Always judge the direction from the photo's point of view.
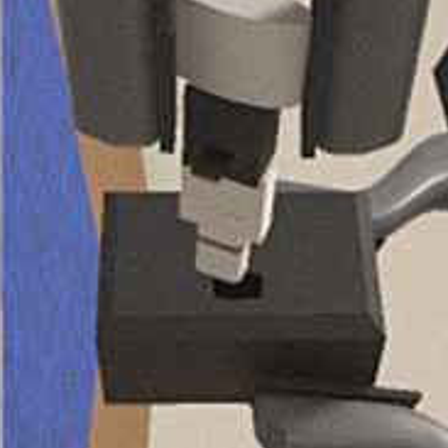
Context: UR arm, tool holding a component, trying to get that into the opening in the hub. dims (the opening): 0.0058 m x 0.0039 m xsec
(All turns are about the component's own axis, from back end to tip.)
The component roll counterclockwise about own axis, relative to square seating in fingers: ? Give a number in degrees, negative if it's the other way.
-20
